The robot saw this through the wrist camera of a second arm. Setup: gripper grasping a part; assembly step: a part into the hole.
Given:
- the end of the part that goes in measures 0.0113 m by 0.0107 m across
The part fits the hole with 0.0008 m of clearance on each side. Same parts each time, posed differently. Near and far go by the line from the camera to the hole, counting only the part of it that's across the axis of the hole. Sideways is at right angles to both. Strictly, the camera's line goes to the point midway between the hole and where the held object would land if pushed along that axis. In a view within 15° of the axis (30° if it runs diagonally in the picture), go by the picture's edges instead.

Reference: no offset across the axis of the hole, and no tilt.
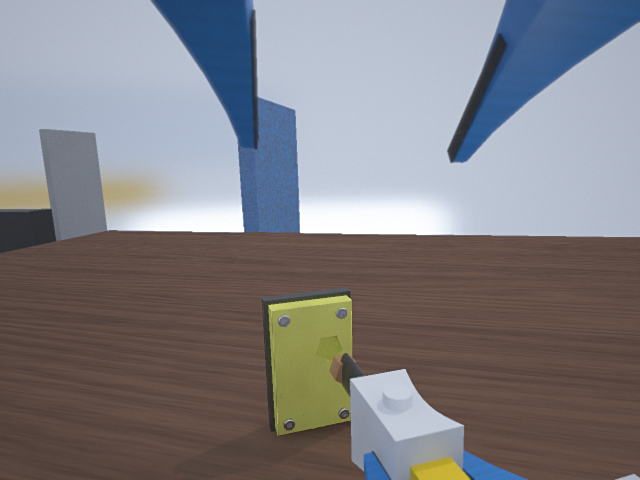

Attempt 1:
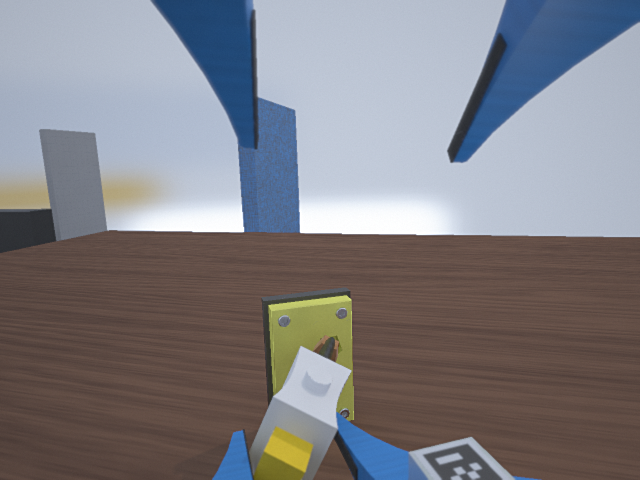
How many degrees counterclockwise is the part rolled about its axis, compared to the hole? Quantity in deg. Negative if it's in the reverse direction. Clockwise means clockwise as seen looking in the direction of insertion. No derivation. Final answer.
-24
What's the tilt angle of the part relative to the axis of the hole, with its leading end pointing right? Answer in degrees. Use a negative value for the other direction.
27
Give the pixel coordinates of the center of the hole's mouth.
(329, 348)
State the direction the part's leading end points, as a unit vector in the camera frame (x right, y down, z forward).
[0.19, -0.19, 0.96]

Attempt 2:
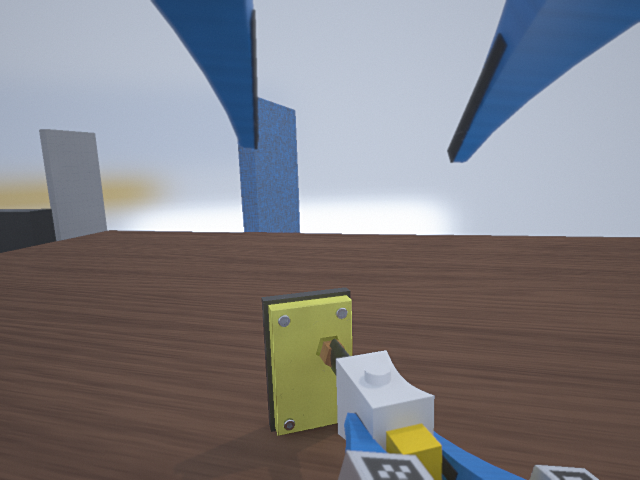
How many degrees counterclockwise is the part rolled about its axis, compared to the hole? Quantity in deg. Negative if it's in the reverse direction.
0
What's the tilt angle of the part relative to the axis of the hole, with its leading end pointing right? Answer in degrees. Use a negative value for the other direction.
0
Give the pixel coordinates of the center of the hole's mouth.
(329, 348)
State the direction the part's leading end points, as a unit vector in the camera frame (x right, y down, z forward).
[-0.28, -0.16, 0.95]

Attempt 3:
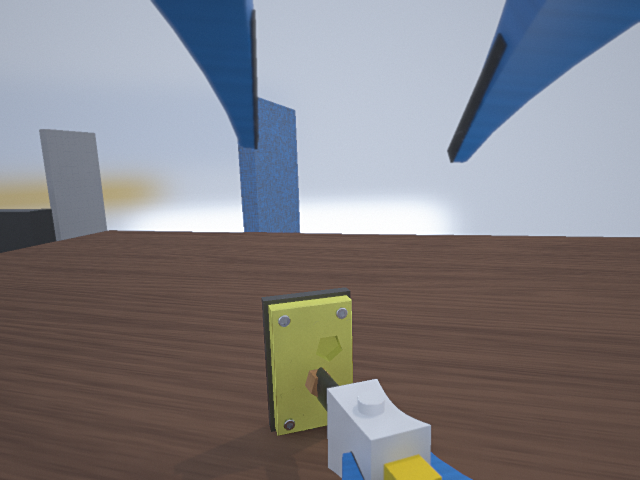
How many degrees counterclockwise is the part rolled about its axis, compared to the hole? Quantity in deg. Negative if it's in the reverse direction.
-2
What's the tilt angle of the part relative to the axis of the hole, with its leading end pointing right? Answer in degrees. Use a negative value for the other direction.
-6
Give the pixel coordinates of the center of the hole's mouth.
(329, 348)
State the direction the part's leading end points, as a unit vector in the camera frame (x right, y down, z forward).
[-0.36, -0.11, 0.93]
